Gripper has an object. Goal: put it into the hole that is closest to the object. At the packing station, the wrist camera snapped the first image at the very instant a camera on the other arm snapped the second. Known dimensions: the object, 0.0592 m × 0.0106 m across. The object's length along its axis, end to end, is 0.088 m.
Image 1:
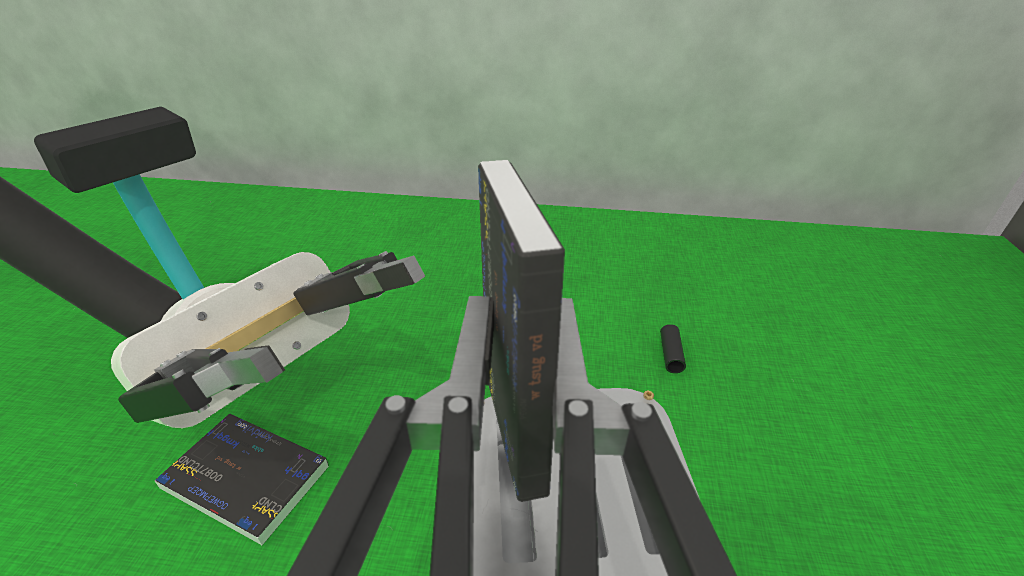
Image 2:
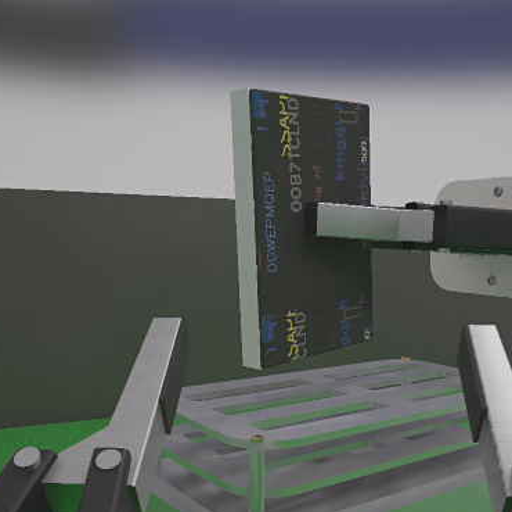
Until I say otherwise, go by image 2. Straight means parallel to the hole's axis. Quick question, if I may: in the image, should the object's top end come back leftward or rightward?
It should come back 3° rightward.
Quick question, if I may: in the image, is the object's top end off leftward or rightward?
It is off 3° leftward.
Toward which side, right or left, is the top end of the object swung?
left
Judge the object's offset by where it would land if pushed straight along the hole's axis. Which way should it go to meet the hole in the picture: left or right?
Right
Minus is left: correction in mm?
4 mm
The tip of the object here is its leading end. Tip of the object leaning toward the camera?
No
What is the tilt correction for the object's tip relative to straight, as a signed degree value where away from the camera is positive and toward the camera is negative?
-3°
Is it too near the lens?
Yes
